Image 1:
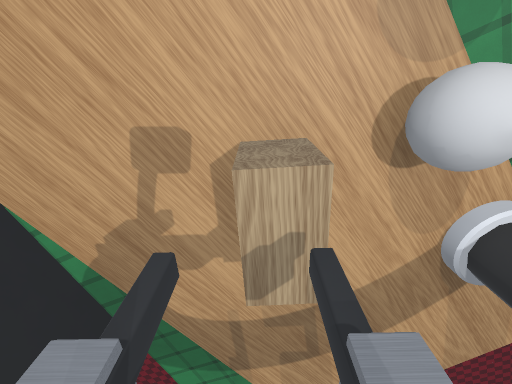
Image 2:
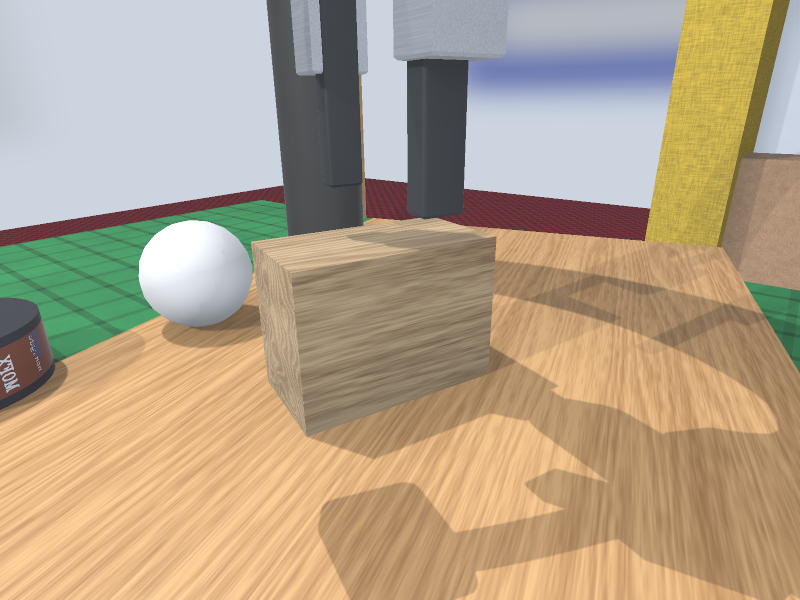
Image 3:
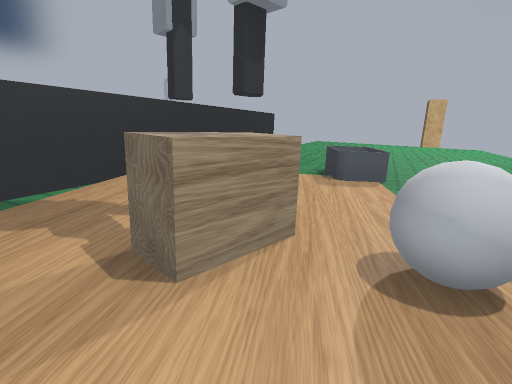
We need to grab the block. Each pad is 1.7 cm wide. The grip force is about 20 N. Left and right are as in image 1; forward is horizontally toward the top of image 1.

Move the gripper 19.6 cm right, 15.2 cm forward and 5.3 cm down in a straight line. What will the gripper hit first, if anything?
Nothing
